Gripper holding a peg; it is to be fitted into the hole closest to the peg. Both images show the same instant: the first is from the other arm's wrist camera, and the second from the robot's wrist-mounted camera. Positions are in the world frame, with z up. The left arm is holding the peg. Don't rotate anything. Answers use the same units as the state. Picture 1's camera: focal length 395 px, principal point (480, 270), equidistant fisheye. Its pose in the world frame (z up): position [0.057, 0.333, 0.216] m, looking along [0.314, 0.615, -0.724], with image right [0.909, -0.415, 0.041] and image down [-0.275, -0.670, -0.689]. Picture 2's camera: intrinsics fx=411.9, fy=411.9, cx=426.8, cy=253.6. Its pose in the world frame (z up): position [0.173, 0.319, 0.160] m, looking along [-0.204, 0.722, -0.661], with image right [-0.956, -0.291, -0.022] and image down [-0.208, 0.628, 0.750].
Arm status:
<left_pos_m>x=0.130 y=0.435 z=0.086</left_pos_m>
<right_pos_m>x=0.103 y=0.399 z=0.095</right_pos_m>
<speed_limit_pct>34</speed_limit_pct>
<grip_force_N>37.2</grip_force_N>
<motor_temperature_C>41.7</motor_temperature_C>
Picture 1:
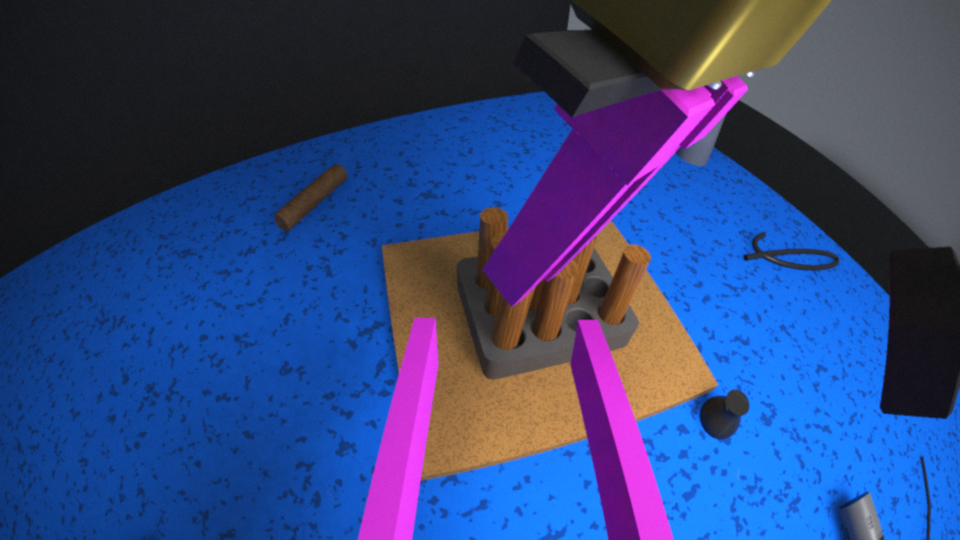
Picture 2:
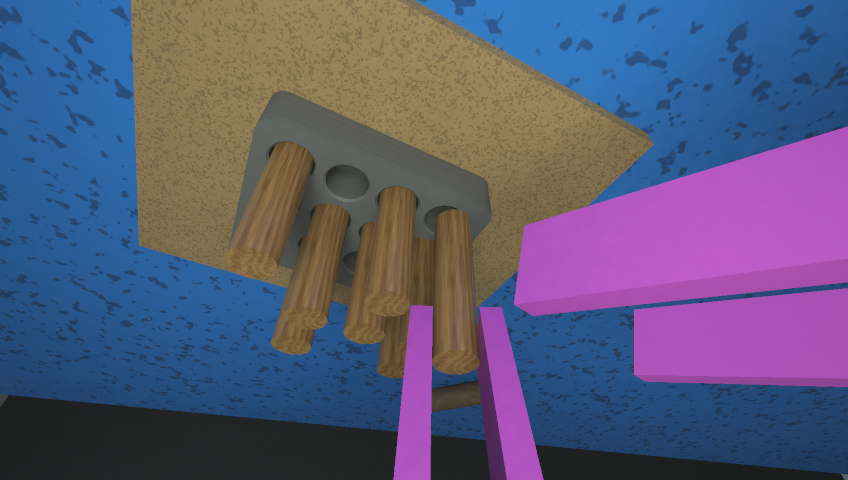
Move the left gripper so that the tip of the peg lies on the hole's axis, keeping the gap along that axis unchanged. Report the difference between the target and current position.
x=0.004 y=0.001 z=0.000
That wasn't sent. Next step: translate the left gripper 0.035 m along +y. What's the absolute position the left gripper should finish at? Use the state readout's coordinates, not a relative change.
x=0.130 y=0.470 z=0.086
